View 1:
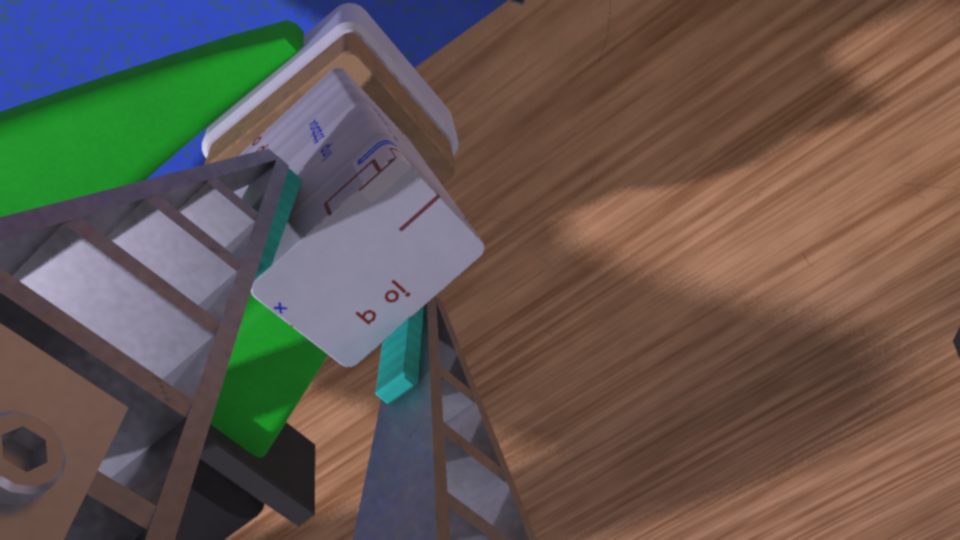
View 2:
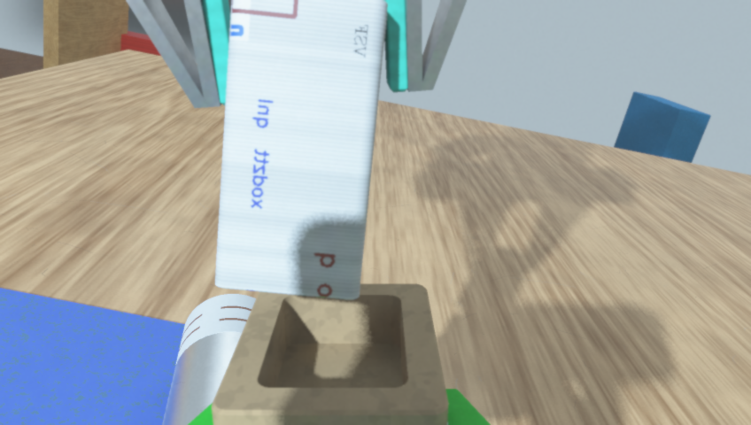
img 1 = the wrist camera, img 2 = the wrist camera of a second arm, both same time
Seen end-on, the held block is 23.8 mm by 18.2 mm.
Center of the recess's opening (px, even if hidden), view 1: [331, 173]
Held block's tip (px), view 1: [321, 157]
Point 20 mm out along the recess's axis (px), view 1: [328, 231]
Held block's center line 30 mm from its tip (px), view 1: [361, 246]
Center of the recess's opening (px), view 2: [337, 334]
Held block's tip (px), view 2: [297, 270]
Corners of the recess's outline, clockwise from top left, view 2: [284, 295], [400, 295], [409, 387], [254, 387]
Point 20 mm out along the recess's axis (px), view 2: [334, 202]
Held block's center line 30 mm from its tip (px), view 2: [314, 57]
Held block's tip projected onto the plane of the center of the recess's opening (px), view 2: [300, 322]
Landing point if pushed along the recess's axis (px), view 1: [322, 135]
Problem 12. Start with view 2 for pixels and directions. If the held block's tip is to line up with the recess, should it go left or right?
Right
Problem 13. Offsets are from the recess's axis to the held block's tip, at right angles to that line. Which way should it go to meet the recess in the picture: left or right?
Right
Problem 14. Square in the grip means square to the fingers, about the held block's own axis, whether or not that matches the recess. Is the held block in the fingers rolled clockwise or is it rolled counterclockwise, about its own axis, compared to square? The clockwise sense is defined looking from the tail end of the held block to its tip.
Clockwise
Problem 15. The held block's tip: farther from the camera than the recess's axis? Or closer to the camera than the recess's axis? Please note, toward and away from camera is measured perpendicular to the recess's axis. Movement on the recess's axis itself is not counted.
Farther
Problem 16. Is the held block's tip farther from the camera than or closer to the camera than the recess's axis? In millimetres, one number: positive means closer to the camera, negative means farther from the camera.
-4.1
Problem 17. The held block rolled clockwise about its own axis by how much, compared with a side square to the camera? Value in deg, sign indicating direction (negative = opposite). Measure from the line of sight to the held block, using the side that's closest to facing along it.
+6
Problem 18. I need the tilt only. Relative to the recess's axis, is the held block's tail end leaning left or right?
Right
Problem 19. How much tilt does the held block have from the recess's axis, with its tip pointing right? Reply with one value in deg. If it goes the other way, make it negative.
-7
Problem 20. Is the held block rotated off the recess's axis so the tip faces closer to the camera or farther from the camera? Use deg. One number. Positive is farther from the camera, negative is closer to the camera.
-10
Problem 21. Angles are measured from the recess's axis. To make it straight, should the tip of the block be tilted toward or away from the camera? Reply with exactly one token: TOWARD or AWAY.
AWAY
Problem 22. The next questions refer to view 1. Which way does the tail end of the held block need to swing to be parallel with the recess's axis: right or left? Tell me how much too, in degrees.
Left, 11°
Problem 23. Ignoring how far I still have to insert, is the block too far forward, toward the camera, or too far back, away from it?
It's too far forward.
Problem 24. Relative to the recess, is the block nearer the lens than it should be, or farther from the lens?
Nearer
